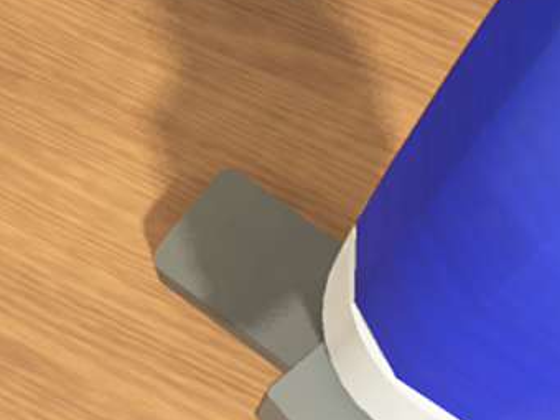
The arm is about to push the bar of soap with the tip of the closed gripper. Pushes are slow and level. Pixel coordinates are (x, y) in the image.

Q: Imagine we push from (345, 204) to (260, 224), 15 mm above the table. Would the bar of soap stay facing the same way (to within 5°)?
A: No
